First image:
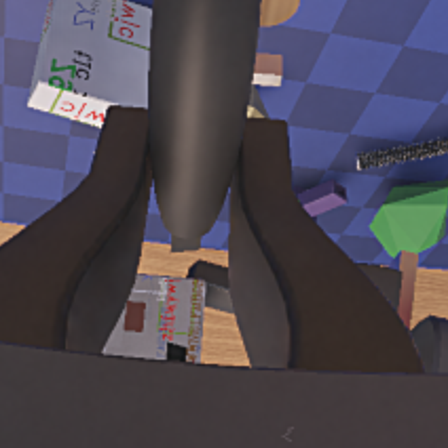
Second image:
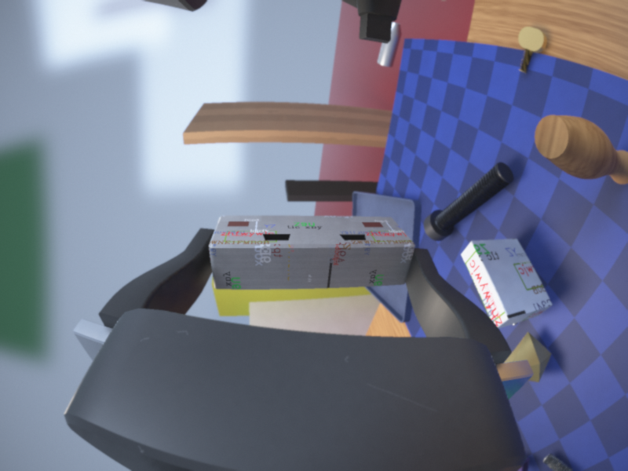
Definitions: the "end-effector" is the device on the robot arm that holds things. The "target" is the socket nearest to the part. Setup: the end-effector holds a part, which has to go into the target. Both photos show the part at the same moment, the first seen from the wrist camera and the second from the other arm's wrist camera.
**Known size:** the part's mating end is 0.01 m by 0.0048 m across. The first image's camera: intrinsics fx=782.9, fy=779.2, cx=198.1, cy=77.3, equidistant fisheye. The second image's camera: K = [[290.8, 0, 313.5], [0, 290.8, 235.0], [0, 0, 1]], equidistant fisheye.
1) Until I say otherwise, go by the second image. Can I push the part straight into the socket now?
Yes. It's lined up and straight, so slide it straight in.
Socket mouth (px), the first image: [175, 361]
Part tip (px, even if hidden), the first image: [187, 229]
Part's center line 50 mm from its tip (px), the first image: [205, 25]
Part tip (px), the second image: [376, 40]
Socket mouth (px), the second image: [353, 237]
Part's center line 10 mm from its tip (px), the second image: [377, 12]
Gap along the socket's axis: 0.0700 m
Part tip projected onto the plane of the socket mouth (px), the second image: [353, 237]
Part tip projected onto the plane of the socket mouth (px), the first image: [175, 361]
